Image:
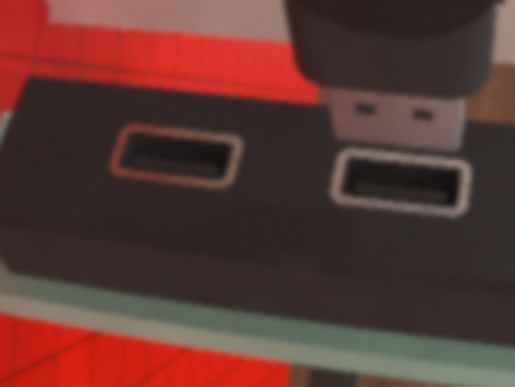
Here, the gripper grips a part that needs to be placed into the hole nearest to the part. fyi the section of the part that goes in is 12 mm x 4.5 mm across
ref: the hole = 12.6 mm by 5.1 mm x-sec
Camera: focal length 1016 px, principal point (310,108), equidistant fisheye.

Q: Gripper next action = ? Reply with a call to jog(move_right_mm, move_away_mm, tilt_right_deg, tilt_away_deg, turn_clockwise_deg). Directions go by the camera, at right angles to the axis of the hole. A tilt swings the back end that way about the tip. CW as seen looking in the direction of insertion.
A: jog(-0.1, 0.0, 0, 0, 0)
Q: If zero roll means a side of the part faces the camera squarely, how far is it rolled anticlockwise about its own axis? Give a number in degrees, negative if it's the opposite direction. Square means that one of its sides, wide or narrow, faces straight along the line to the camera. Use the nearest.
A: -10.7
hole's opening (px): (401,181)
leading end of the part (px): (399,126)
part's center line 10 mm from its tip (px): (396,63)
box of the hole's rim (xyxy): [337, 155, 463, 209]
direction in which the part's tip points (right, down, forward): [0.10, 0.57, 0.82]
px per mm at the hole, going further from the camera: 8.2
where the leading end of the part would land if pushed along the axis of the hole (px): (402,181)
